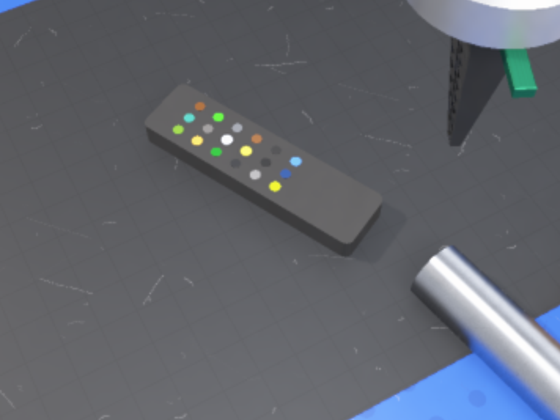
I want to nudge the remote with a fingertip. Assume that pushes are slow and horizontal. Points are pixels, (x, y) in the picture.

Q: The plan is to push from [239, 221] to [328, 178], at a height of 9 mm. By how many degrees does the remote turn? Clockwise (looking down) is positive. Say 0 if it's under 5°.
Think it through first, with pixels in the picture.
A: In the picture, it goes mostly right.
The center of mass is at [261, 166].
The push's line passes below the center of mass.
Pushing right, below the center of mass, turns it counterclockwise.
Answer: -28
